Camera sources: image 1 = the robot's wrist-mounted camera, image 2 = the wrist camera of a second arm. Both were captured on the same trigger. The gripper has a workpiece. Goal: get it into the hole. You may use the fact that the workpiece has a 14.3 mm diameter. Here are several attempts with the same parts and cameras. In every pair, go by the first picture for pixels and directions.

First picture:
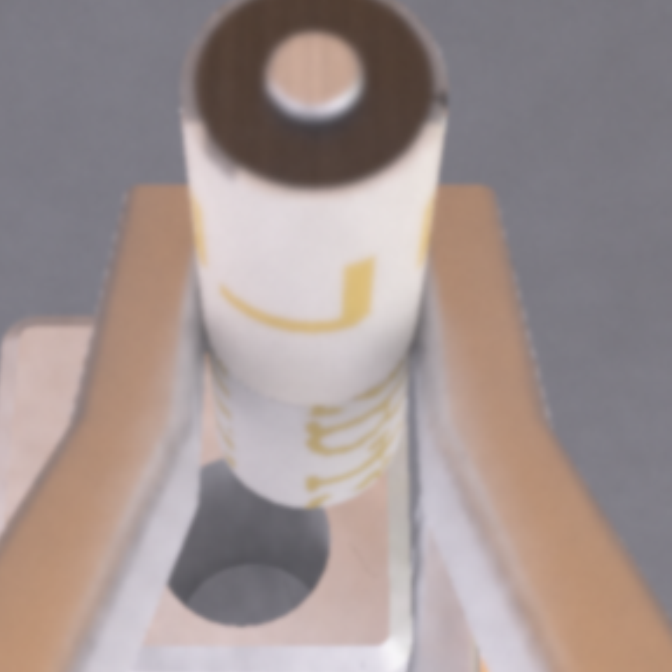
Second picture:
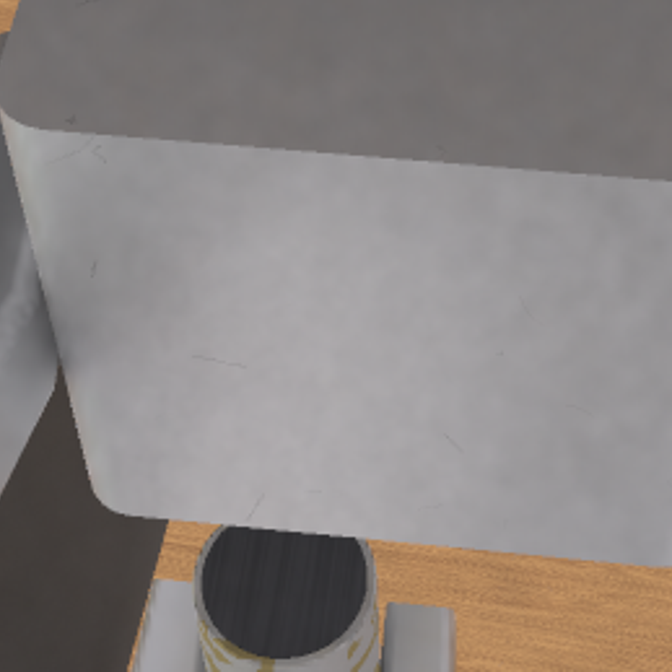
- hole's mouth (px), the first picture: (242, 539)

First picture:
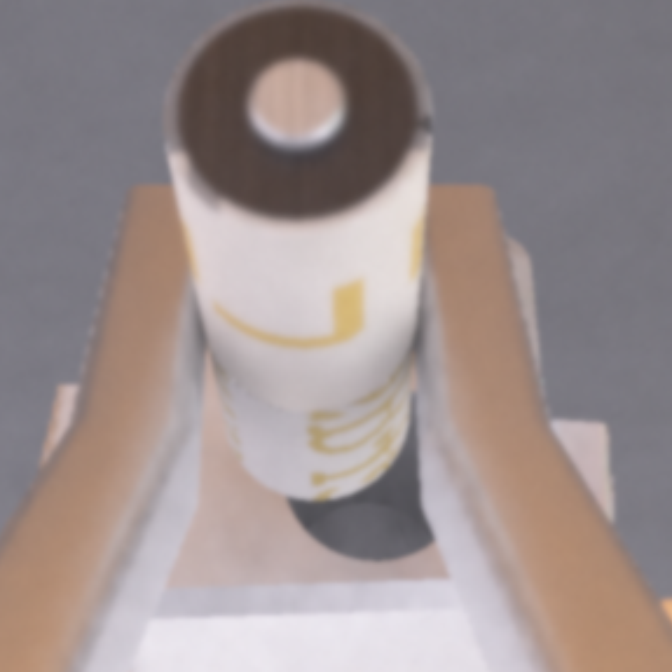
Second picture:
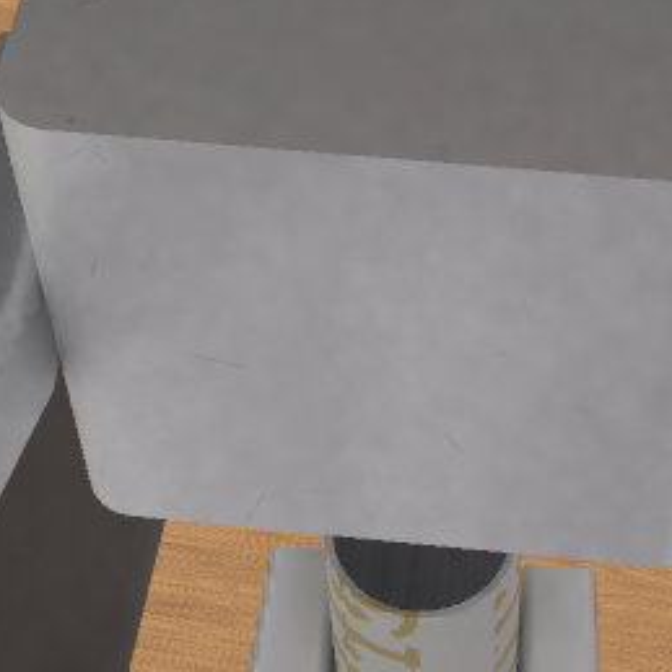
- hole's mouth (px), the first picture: (375, 469)

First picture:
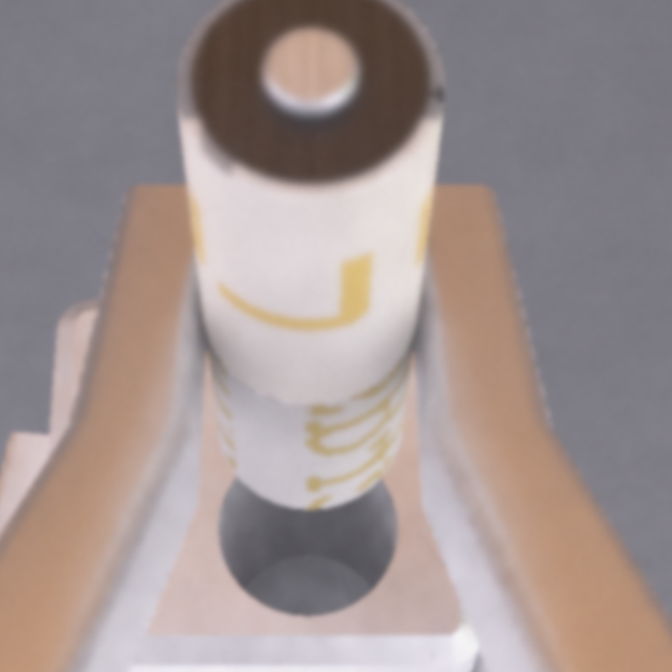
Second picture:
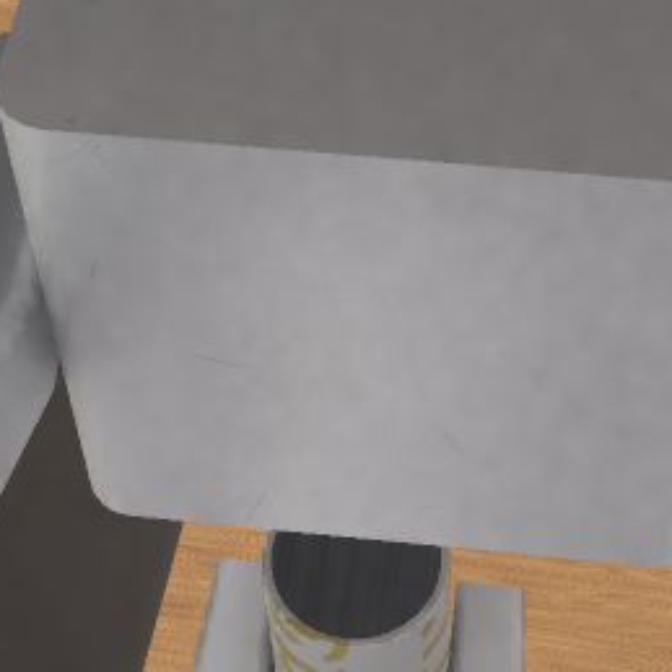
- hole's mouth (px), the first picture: (308, 527)

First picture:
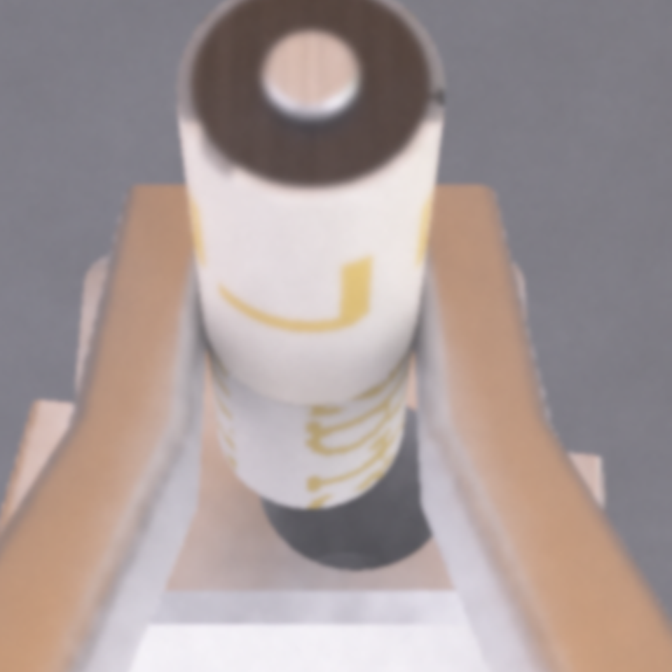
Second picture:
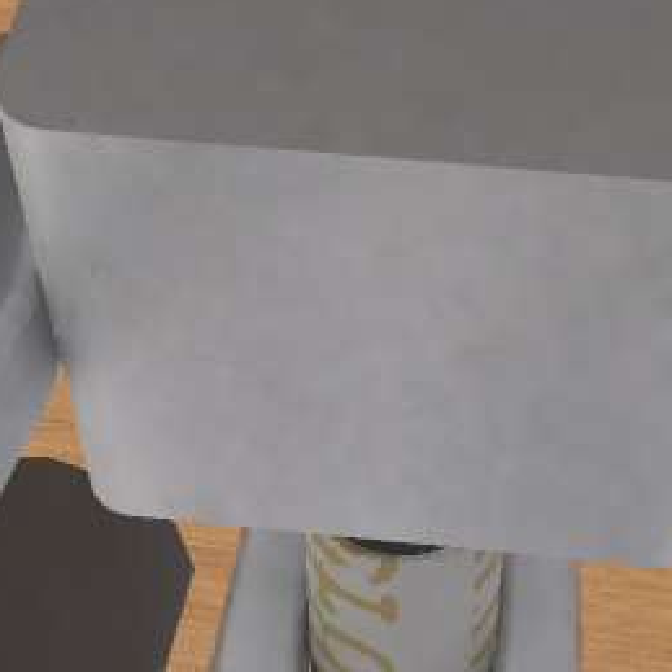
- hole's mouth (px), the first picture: (355, 478)

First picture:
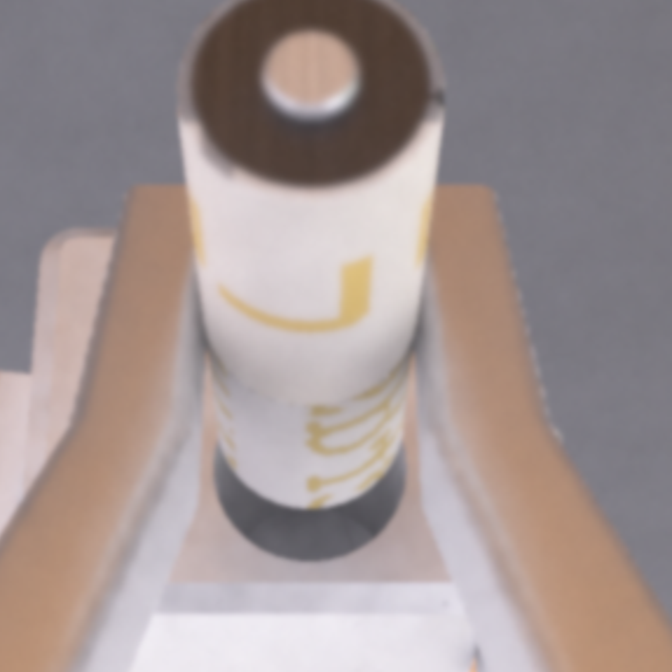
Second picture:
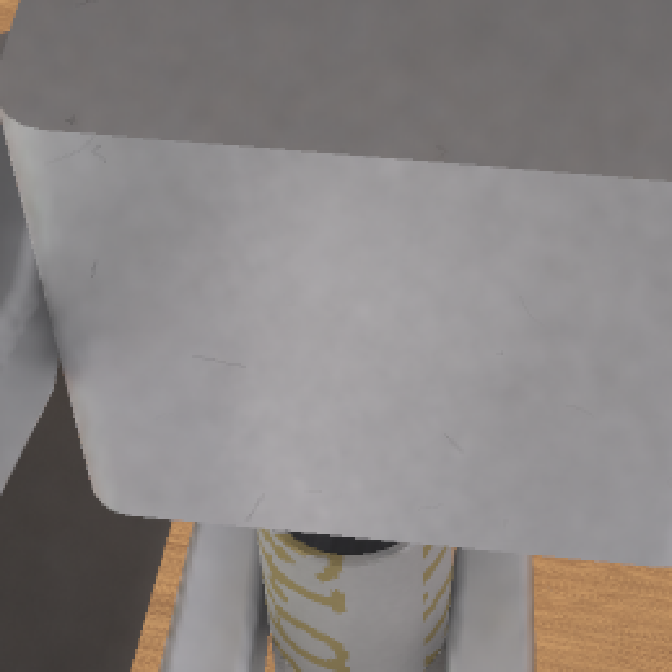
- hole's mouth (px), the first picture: (310, 466)

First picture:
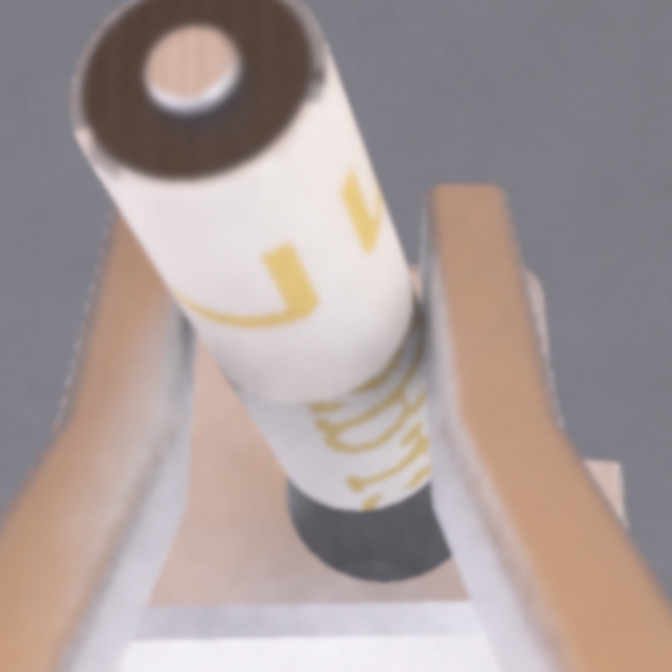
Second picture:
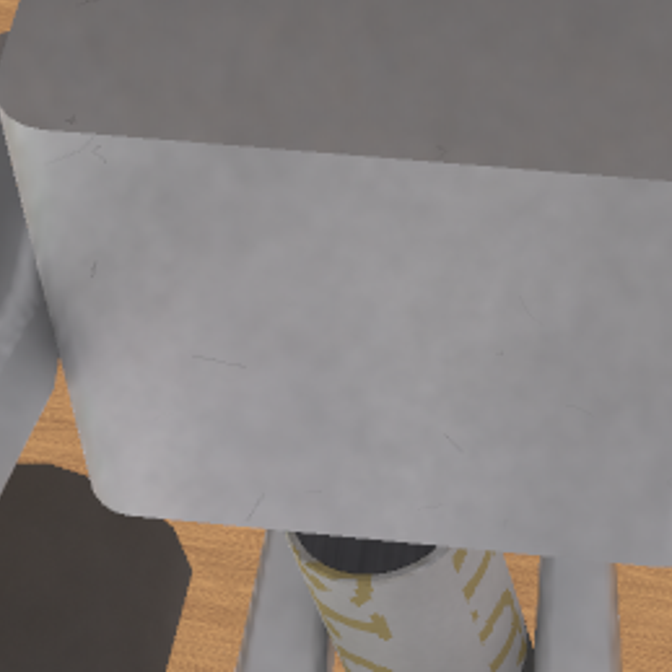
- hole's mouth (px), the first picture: (382, 490)
